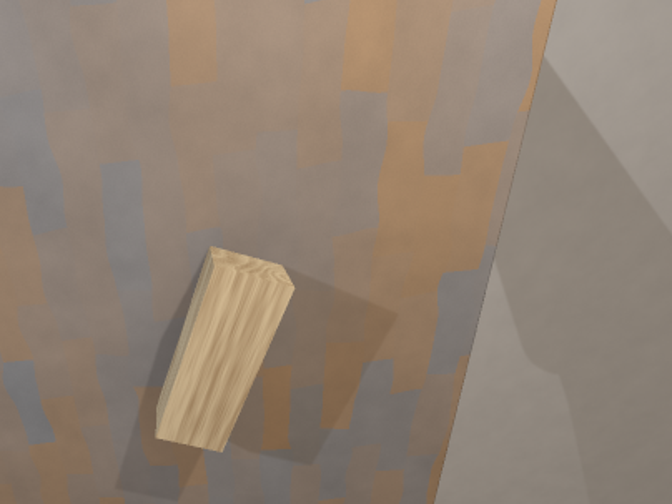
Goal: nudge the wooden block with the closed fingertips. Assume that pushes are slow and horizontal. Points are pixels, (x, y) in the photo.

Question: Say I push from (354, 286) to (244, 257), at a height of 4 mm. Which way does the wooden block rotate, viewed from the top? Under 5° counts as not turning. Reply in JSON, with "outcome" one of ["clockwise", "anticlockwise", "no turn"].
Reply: {"outcome": "anticlockwise"}

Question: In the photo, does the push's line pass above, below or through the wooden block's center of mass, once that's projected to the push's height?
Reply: Above it

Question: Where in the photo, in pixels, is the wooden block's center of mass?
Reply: (216, 355)

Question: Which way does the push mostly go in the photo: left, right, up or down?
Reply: left
